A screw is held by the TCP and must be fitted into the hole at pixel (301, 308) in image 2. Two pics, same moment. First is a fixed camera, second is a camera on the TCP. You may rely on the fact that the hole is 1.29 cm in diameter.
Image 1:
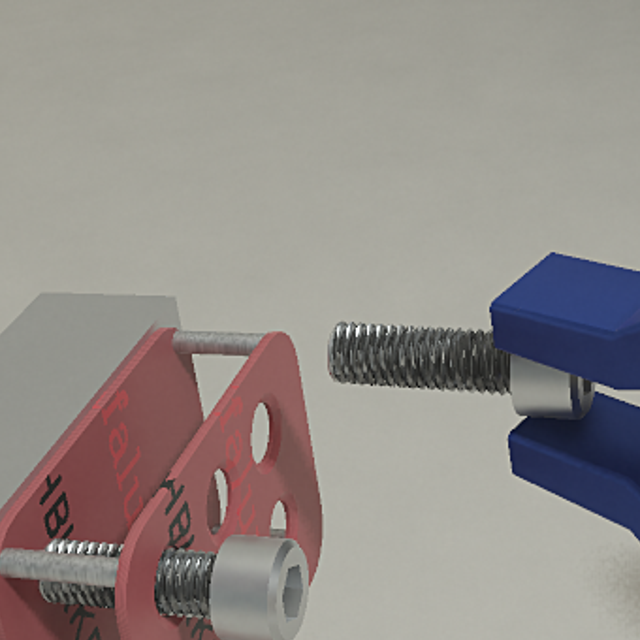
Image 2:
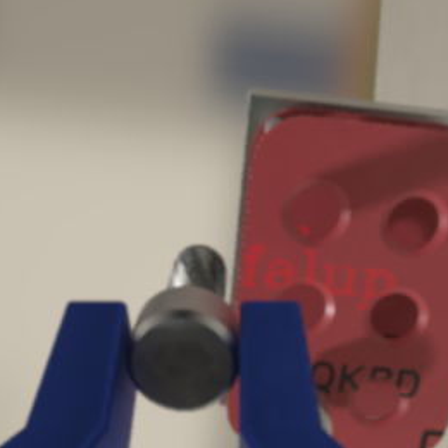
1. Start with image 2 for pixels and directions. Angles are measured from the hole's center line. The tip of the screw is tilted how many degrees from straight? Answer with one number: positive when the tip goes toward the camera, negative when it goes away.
+2°
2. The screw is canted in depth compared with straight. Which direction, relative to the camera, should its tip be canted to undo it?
Away from the camera
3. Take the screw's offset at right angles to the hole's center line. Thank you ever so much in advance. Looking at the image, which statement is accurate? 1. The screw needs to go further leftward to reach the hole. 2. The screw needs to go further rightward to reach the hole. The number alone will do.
2
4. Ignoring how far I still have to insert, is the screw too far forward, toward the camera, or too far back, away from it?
It's too far forward.
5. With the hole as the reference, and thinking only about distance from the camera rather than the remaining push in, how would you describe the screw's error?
Closer to the camera than the target
